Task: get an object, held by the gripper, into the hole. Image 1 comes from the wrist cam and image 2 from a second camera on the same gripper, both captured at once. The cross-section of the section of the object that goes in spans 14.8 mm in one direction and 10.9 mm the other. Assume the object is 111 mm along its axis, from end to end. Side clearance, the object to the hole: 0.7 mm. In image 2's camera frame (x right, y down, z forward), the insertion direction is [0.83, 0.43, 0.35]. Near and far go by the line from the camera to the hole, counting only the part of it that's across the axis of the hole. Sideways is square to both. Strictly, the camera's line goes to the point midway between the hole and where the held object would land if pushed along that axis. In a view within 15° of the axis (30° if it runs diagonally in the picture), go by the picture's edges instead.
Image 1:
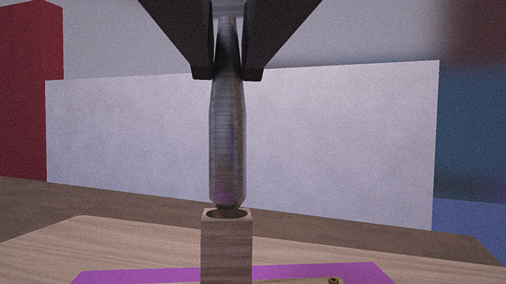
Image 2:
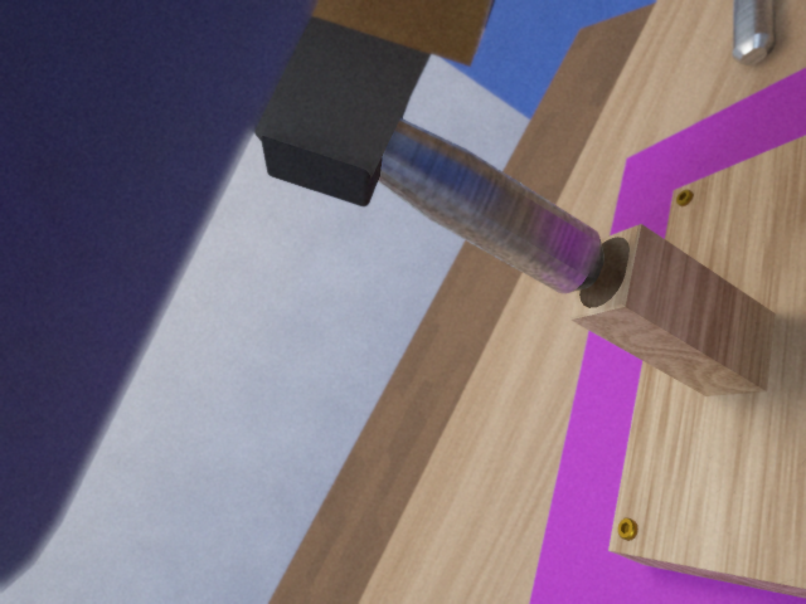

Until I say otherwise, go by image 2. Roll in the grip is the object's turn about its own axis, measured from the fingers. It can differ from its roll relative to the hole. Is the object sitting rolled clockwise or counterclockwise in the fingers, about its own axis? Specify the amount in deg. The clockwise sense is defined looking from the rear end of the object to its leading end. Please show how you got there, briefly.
Across its leading end, its midline runs from (583, 288) to (597, 250)
Square in the fingers, that would run from (586, 288) to (594, 251)
So it's rolled about 13° clockwise
So: 13 degrees clockwise
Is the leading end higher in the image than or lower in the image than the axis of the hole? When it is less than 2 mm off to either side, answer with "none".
none
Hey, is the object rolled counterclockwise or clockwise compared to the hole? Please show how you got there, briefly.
Across its leading end, its midline runs from (583, 288) to (597, 250)
Matched to the hole, that would run from (586, 288) to (594, 251)
So it's rolled about 13° clockwise
So: clockwise
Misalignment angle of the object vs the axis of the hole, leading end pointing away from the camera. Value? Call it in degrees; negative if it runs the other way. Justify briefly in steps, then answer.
Leading end at (590, 269)
30 mm back along its center line: (474, 200)
If it were straight, that would be at (474, 198)
The difference has a component of 0.7 px closer to the camera
At about 1.95 px/mm, that's 0.7 / 1.95 = 0.4 mm
Its rear end leans asin(0.4 / 30) = 1° that way, so its leading end points farther from the camera
So: +1
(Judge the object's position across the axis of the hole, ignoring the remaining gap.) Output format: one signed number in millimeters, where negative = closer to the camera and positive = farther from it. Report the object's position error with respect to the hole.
1.9
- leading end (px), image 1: (227, 207)
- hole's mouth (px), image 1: (227, 213)
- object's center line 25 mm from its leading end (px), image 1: (227, 144)
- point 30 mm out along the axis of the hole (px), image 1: (228, 135)
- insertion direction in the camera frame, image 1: [-0.02, 1.00, 0.05]
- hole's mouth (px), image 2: (603, 272)
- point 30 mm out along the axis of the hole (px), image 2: (487, 200)
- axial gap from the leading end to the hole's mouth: 1.7 mm
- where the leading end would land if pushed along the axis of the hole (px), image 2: (596, 273)
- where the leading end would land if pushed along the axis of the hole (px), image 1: (227, 211)
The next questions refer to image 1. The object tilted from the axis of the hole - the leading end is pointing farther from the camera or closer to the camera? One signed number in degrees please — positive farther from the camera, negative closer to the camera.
0
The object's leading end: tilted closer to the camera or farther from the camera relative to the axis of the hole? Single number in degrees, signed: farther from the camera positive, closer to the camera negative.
0
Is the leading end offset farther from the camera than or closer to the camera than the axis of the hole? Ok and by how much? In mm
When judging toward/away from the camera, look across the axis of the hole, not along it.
2.1 mm farther
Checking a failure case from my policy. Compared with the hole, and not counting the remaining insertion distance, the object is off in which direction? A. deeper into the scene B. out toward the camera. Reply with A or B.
A
